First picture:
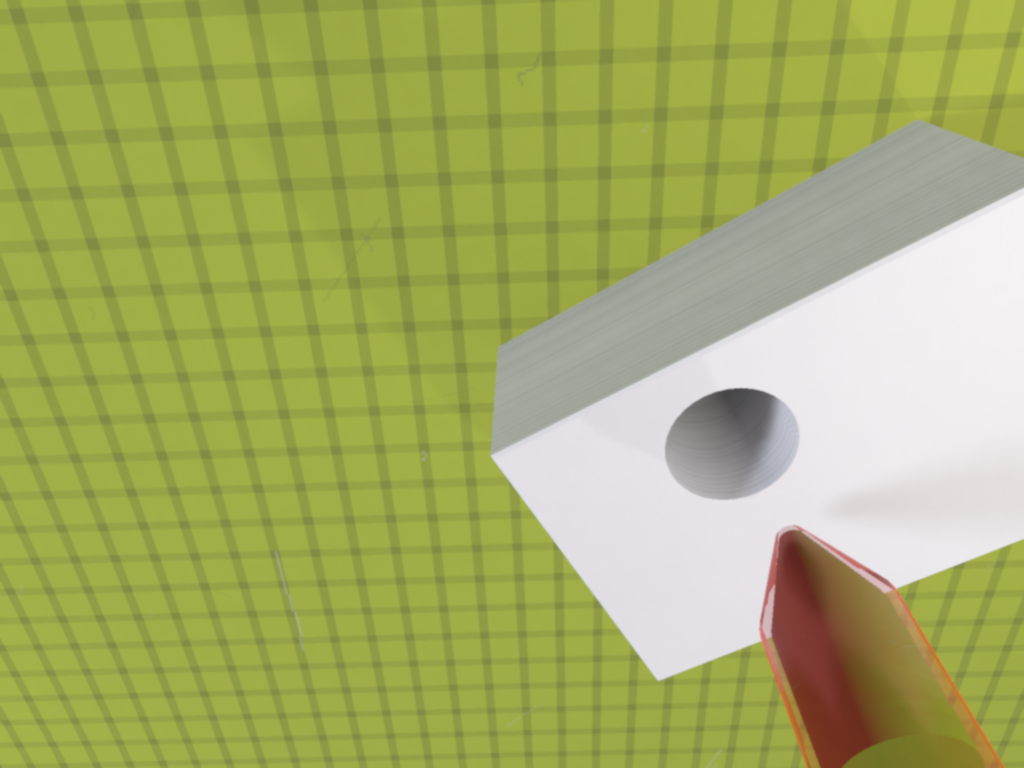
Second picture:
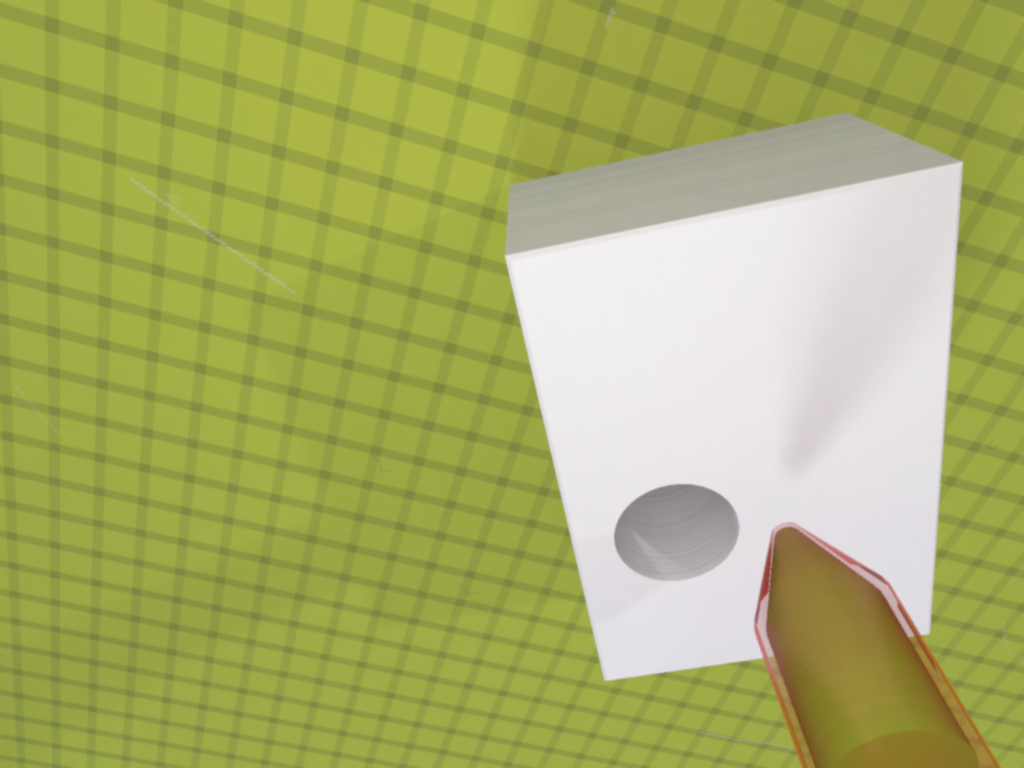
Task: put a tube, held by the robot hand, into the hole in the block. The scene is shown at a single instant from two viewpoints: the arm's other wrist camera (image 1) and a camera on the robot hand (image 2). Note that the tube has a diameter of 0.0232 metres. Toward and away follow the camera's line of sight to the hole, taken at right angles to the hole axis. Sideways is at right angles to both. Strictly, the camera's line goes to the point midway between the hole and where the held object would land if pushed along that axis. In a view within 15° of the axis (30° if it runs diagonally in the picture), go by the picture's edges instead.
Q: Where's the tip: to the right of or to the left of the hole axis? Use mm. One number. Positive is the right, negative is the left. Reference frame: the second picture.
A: 19.7

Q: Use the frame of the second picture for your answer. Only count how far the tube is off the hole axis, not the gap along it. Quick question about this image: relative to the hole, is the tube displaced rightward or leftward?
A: It's displaced rightward.

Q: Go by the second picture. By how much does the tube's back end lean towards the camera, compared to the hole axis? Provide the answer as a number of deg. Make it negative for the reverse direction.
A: 0
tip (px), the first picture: [790, 537]
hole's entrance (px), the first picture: [731, 446]
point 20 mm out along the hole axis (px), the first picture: [761, 513]
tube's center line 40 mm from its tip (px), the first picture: [878, 722]
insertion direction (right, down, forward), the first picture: [0.00, -0.48, 0.88]
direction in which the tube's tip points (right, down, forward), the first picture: [0.00, -0.48, 0.88]
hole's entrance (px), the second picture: [676, 534]
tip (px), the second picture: [786, 534]
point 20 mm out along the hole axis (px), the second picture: [696, 608]
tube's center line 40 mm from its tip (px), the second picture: [872, 718]
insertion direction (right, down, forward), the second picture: [0.00, -0.48, 0.88]
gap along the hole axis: 6.8 mm
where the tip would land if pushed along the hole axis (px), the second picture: [775, 511]
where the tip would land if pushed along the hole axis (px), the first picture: [779, 514]
